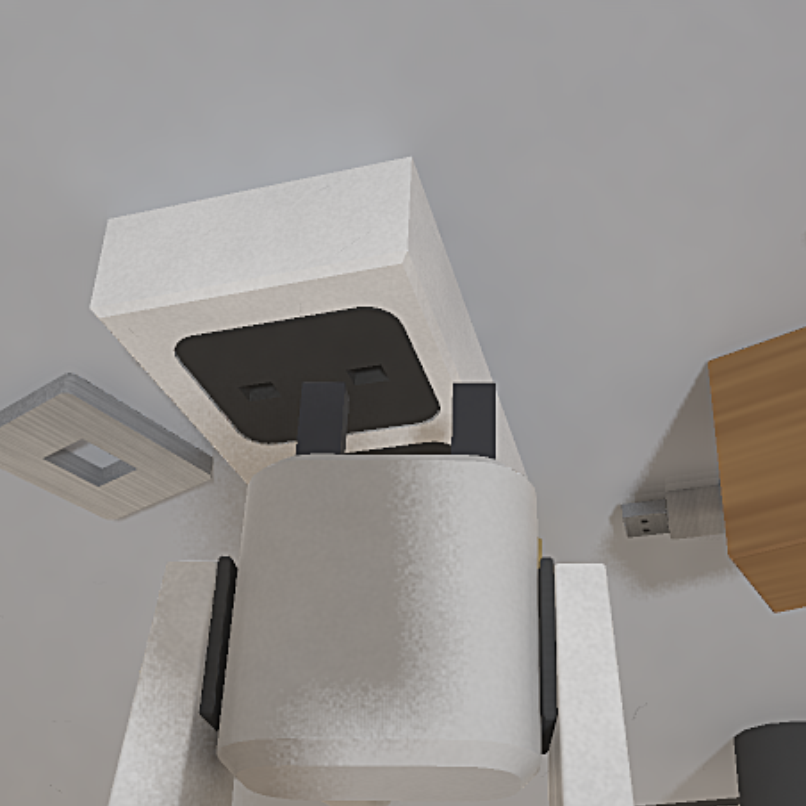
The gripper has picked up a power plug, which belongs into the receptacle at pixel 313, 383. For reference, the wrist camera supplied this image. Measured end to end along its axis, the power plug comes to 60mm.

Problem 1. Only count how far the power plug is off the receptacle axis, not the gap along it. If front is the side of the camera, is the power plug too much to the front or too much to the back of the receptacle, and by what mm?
Too much to the front, 34 mm.
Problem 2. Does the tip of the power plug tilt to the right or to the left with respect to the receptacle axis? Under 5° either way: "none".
none
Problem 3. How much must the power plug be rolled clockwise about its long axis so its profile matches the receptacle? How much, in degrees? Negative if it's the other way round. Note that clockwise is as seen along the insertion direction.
-13
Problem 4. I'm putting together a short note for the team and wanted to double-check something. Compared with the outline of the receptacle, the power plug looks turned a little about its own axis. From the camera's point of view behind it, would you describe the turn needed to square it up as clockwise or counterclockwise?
Counterclockwise
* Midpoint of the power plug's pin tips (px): (400, 388)
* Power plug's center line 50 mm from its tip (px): (384, 710)
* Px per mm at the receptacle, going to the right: 5.4
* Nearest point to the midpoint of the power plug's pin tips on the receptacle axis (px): (302, 496)
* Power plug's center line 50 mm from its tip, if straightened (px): (385, 710)
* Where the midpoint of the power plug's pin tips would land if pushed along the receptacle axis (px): (406, 259)
